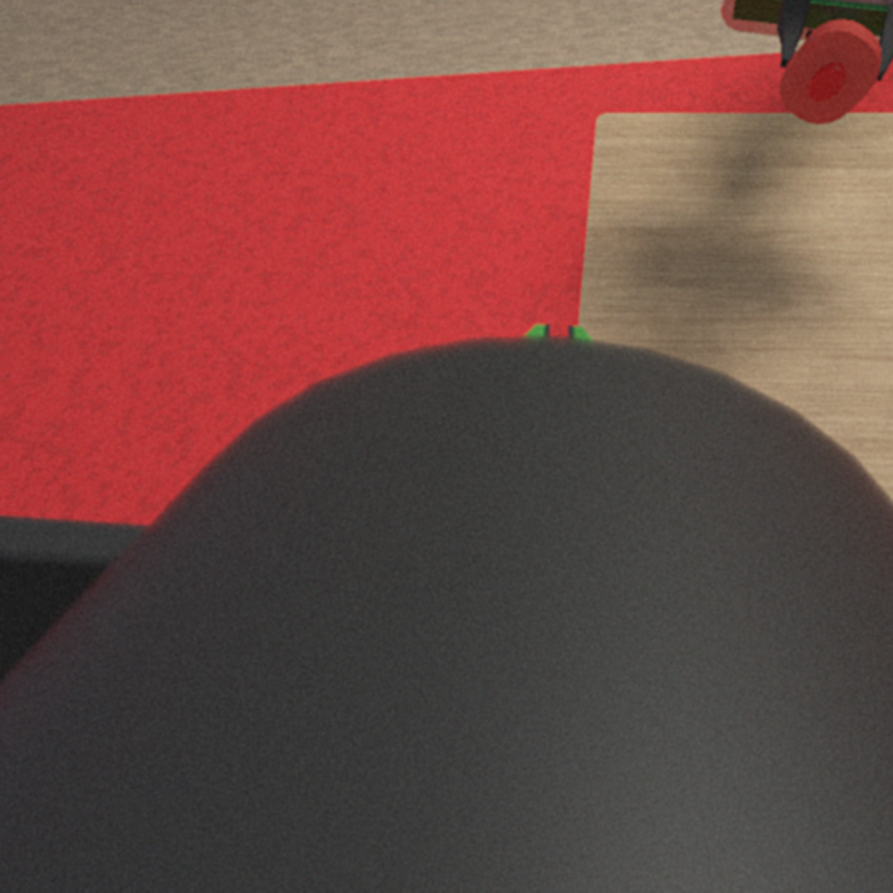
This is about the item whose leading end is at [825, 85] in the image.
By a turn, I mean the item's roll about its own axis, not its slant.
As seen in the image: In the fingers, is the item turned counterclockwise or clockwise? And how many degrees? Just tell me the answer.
clockwise, 28.3°
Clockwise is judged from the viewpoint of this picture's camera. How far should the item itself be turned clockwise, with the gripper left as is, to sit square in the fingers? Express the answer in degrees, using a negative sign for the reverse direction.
-28.3
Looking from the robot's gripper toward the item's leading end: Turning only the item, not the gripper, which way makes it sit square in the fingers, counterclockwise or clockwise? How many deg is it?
clockwise, 28.3°
